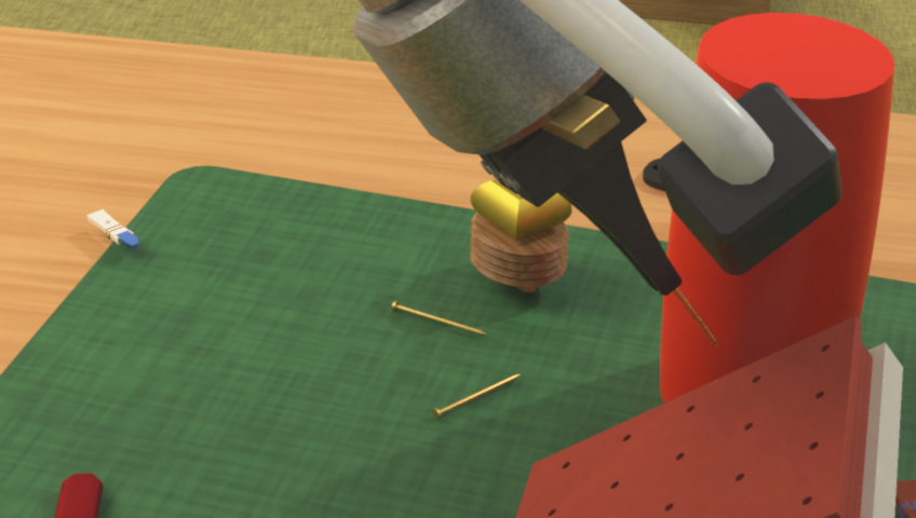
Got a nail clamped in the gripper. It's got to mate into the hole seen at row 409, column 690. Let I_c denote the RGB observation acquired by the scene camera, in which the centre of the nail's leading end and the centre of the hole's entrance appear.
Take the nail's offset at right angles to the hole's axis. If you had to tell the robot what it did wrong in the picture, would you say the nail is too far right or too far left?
I'd say it's too far right.

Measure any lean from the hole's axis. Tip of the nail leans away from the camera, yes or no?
Yes

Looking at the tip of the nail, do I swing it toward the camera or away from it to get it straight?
Toward

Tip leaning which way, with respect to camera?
Away from the camera.

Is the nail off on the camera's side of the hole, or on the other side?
the other side
